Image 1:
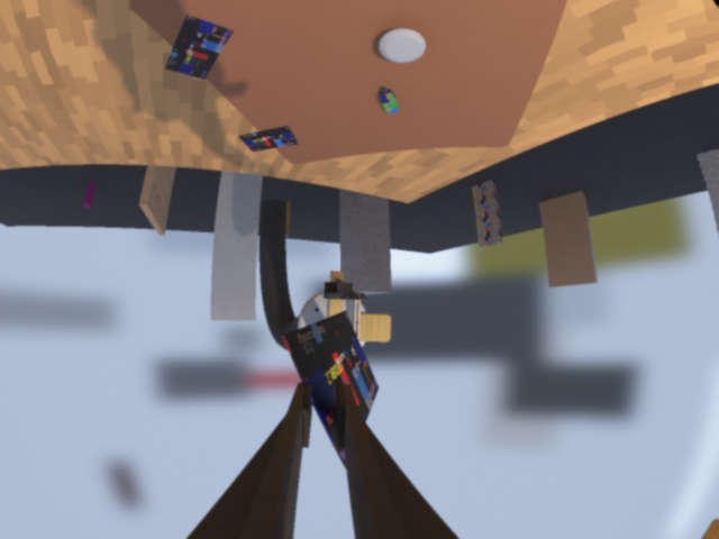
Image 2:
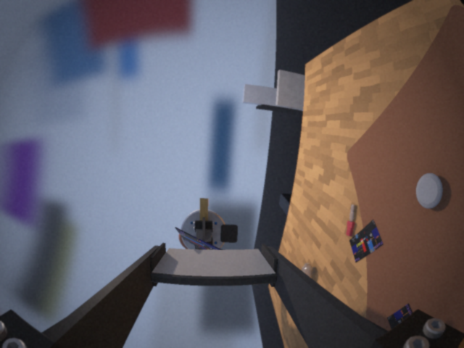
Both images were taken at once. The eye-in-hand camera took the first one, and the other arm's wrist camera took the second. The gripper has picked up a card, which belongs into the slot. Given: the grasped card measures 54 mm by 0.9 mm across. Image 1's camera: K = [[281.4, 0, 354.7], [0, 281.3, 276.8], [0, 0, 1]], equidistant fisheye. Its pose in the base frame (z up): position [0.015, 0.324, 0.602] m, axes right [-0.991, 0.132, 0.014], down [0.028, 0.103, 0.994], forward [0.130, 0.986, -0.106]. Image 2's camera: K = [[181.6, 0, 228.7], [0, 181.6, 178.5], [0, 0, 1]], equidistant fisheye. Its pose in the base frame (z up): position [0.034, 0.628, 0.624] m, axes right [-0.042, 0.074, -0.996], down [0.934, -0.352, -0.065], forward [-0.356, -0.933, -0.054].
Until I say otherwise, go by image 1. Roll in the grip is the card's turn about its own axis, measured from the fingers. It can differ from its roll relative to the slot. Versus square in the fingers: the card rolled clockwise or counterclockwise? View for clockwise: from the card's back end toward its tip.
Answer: Counterclockwise
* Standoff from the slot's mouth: 13.4 mm
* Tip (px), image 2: [209, 244]
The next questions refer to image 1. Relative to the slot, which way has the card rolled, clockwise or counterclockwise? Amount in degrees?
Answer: Counterclockwise, 25°
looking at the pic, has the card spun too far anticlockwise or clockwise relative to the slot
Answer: anticlockwise
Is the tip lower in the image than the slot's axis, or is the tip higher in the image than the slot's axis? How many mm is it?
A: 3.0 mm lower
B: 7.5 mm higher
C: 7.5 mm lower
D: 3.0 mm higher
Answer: A
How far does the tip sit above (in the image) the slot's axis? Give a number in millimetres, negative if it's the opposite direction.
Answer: -3.0
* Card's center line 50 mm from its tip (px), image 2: [206, 248]
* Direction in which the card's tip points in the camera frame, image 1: [0.21, 0.01, 0.98]
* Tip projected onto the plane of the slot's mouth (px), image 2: [208, 250]
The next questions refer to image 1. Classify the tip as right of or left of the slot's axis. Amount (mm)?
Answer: Right, 1.0 mm
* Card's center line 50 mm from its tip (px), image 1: [341, 375]
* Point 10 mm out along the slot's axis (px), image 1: [359, 344]
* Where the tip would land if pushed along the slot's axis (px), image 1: [357, 346]
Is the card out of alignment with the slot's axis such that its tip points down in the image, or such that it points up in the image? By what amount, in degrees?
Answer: Up, 4°
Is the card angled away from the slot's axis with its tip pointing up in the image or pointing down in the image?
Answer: Up
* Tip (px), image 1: [362, 349]
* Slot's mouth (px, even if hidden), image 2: [213, 252]
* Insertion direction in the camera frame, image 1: [-0.19, 0.08, 0.98]
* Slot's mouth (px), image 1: [356, 342]
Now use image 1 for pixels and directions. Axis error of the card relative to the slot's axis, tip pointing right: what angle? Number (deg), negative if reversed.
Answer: +23
